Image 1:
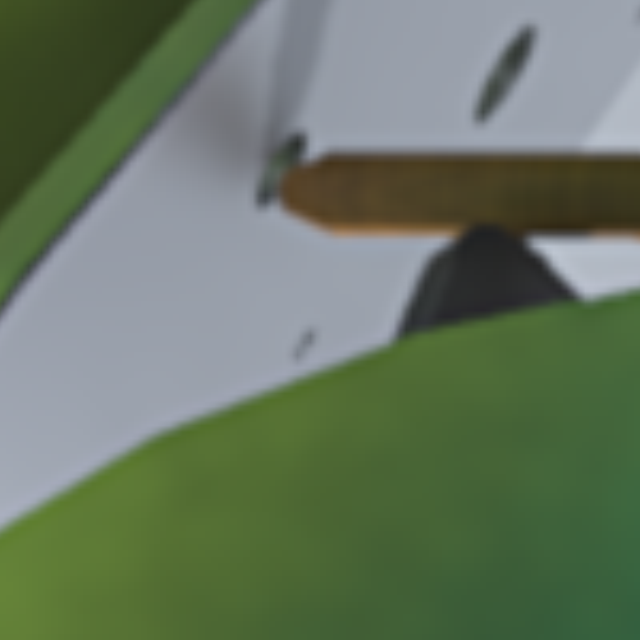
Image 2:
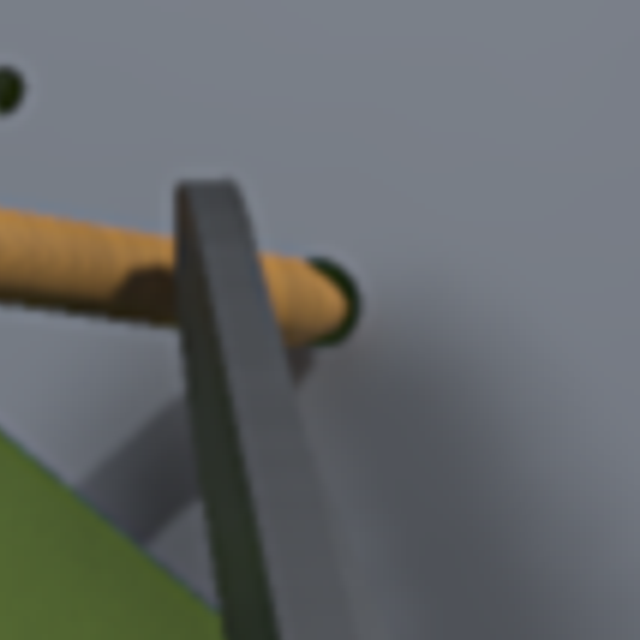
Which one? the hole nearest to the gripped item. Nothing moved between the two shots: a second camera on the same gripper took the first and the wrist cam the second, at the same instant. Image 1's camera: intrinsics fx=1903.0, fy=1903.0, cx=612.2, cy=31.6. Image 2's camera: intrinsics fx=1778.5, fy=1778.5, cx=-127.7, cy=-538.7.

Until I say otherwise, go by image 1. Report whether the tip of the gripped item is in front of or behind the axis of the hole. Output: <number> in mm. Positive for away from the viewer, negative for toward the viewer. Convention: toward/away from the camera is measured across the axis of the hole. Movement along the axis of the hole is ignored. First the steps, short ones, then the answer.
Image 1: tip at [286, 191], hole at [281, 170]
Image 2: tip at [328, 307], hole at [319, 302]
Let g be the gap along the axis, d the offset away from image 1's camera, and s the offset downward in image 1
s ≈ 1.2 mm
In image 1 it looks 1.1 mm out along the axis: 0.95 g + 0.31 d = 1.1
In image 2 it looks 0.0 mm across the axis (down is positive): -0.95 d - 0.31 s = 0.0
Solving: g = 1.3 mm, d = -0.4 mm
=> -0.4
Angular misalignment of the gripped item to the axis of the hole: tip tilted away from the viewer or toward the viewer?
Away
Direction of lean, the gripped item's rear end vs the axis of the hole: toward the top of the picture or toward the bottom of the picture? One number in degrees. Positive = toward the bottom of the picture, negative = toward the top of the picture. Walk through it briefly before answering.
Tip at [286, 191]
20 mm back along its center line: [553, 195]
If it were straight, that would be at [520, 330]
The difference has a component of 132.2 px toward the top of the picture
At about 14.38 px/mm, that's 132.2 / 14.38 = 9.2 mm
Its rear end leans asin(9.2 / 20) = 27° that way, so its tip points toward the bottom of the picture
=> -27
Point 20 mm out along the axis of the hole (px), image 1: [514, 307]
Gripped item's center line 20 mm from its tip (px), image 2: [123, 275]
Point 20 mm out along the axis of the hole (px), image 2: [230, 249]
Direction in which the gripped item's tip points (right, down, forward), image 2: [0.85, 0.32, 0.43]
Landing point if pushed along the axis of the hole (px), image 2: [333, 310]
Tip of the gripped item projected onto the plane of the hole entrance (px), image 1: [271, 182]
